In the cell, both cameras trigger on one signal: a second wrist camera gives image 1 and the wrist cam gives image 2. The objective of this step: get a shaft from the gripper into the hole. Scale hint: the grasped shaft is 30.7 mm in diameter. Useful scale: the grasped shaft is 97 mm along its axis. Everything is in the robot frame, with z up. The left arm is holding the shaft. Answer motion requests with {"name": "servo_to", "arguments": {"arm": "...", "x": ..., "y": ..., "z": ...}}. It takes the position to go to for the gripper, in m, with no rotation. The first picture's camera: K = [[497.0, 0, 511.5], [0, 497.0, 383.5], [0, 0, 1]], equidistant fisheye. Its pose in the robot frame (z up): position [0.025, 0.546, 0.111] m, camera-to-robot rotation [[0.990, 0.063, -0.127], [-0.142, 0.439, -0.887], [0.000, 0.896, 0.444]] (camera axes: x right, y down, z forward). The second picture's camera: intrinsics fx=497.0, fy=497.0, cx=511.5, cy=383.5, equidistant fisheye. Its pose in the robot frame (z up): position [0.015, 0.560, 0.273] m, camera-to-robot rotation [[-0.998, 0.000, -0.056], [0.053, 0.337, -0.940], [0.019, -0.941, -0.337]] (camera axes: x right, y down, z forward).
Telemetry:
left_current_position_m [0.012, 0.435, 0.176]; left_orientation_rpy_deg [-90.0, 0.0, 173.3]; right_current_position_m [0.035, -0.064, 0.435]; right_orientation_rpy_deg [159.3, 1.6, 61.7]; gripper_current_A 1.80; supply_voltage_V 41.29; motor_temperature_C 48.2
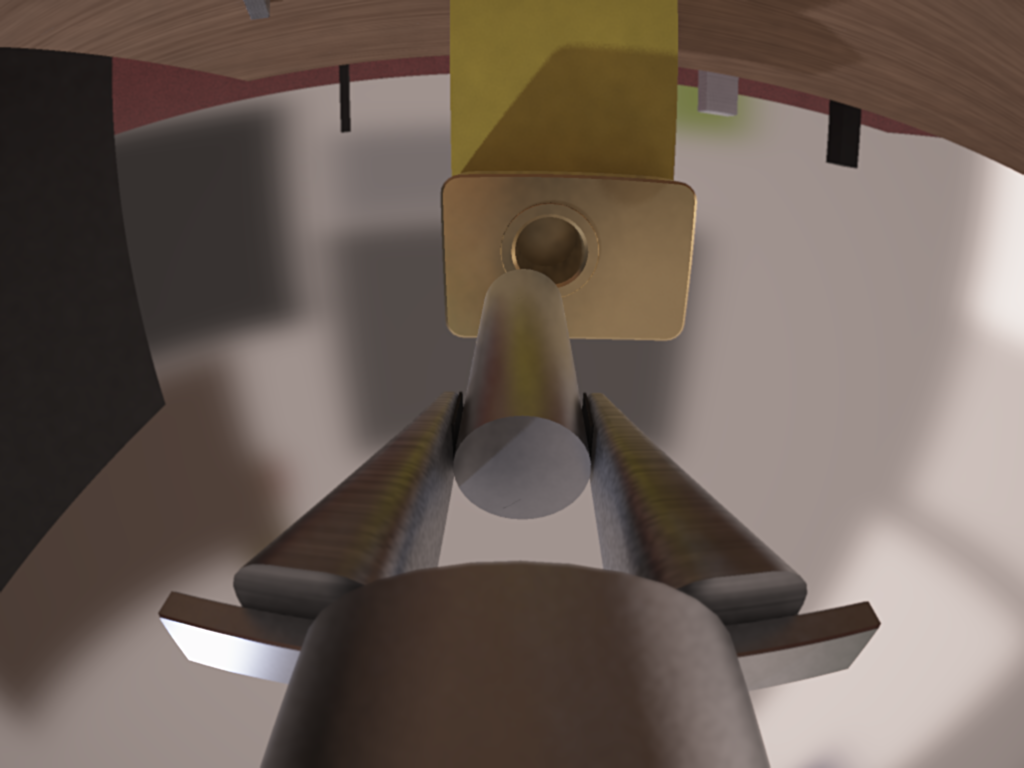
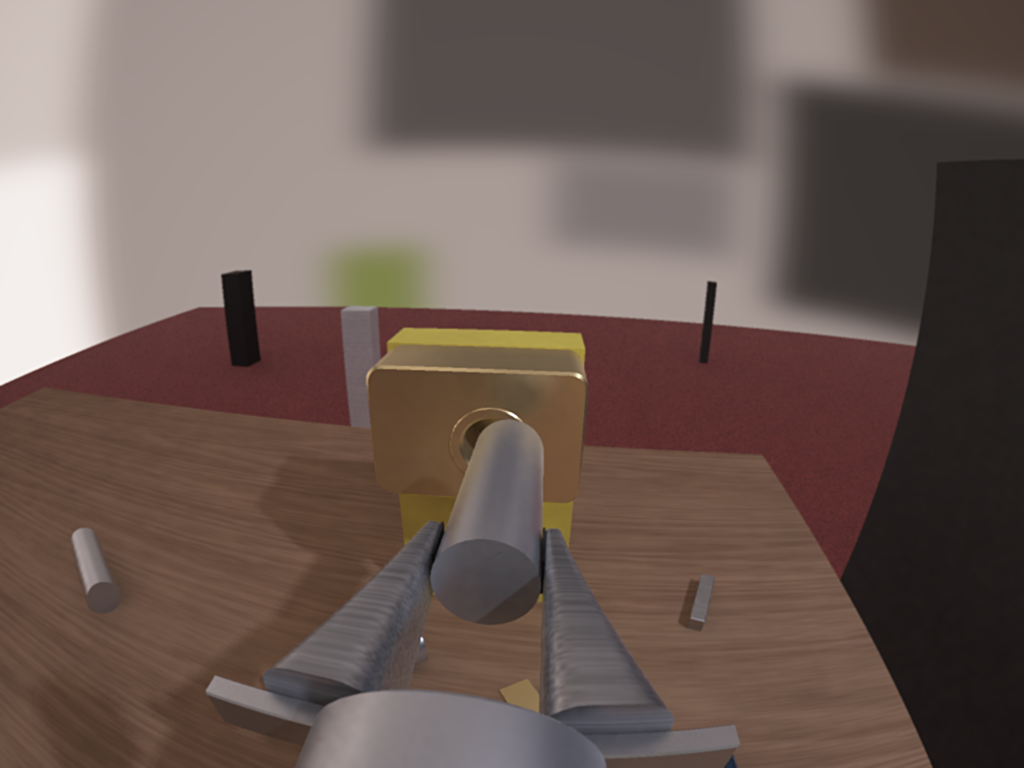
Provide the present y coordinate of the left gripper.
0.435 m
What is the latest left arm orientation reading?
[-90.0, 0.0, 173.3]
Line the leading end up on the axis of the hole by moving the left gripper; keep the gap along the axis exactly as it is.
{"name": "servo_to", "arguments": {"arm": "left", "x": 0.024, "y": 0.434, "z": 0.161}}
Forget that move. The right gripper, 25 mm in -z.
{"name": "servo_to", "arguments": {"arm": "right", "x": 0.035, "y": -0.064, "z": 0.410}}
